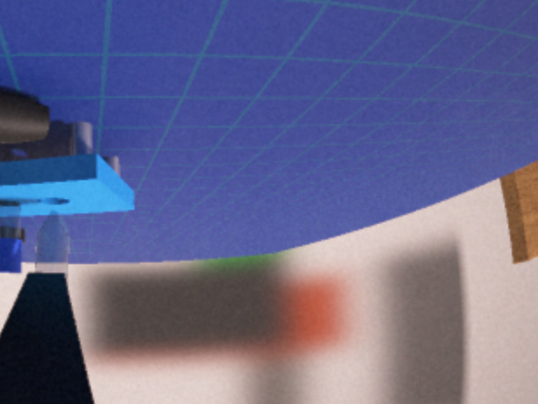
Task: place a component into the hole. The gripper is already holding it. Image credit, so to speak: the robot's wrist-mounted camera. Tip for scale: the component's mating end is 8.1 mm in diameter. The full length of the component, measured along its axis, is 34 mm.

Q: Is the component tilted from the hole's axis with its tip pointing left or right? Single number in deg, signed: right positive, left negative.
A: 2

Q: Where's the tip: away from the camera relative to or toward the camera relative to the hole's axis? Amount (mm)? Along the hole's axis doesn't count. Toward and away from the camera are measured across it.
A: Unclear from this view: somewhere between 7 mm toward and 4 mm away. A closer look or another angle would help.

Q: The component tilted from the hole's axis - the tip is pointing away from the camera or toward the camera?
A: away

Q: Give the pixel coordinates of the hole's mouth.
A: (53, 201)

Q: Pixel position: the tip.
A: (54, 212)

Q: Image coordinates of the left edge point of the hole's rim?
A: (36, 200)

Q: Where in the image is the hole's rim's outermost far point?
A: (53, 204)

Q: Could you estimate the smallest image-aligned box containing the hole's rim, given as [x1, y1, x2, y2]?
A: [36, 197, 69, 204]

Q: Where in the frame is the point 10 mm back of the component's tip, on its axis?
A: (52, 246)

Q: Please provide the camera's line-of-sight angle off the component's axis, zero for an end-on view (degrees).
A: 60

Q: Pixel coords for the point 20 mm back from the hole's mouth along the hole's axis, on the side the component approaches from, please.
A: (52, 276)

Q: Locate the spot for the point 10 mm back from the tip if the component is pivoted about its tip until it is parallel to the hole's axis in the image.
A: (53, 249)

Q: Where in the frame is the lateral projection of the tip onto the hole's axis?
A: (53, 212)
